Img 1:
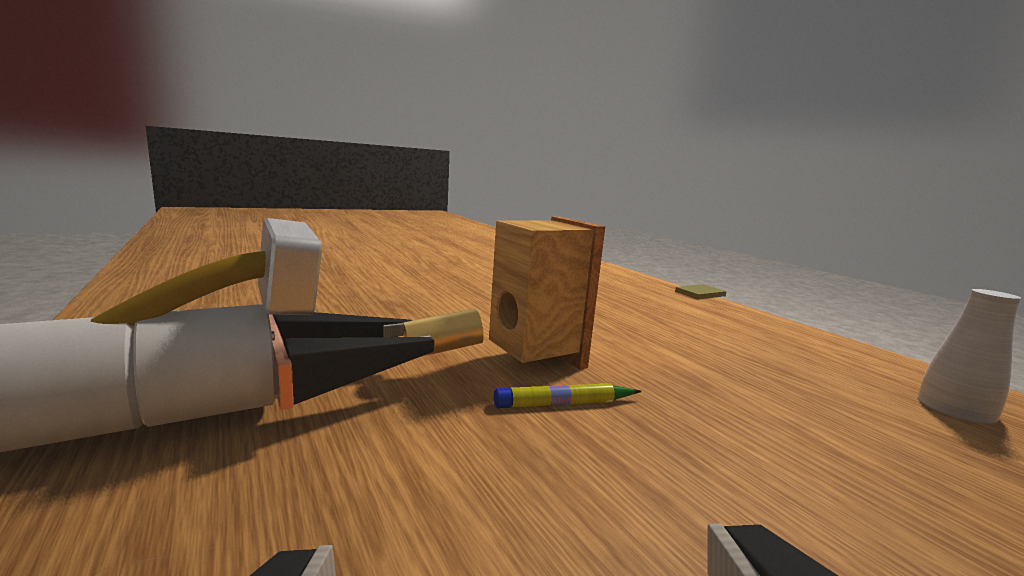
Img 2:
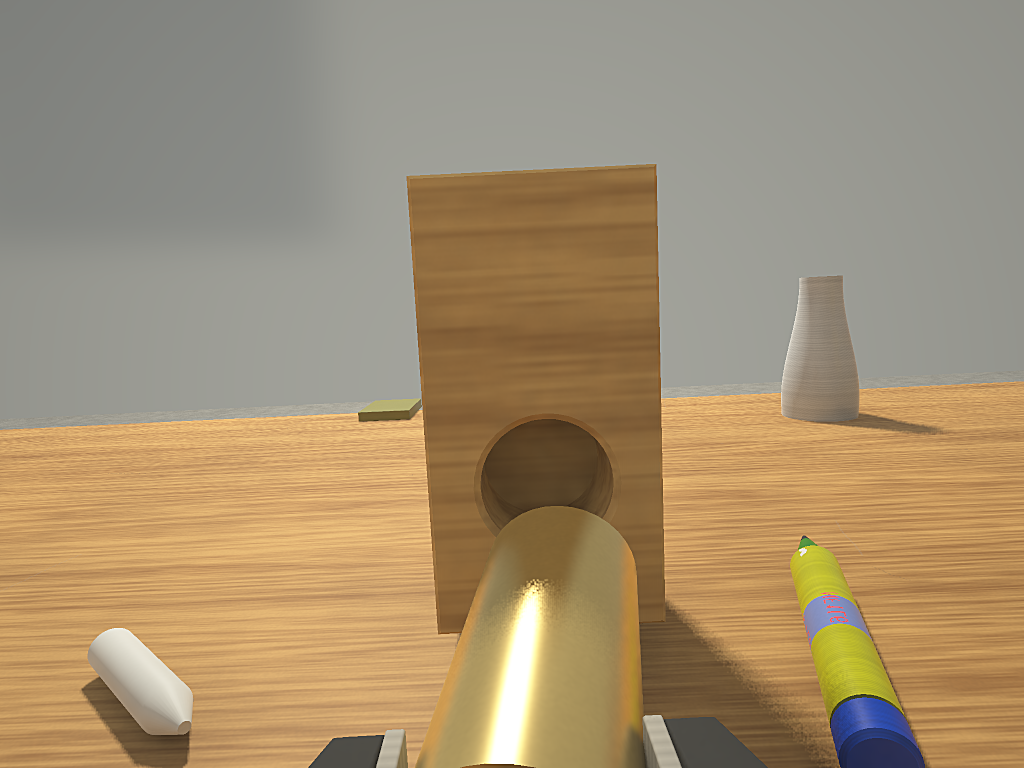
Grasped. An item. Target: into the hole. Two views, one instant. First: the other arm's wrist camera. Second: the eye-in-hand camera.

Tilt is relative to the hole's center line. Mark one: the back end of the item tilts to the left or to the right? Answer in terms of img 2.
left
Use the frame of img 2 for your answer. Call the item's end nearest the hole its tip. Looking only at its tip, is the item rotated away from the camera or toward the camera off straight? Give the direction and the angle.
Toward the camera, 7°
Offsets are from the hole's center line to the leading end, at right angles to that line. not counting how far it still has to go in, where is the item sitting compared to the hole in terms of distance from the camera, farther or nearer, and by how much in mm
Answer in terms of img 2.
farther, 8.0 mm
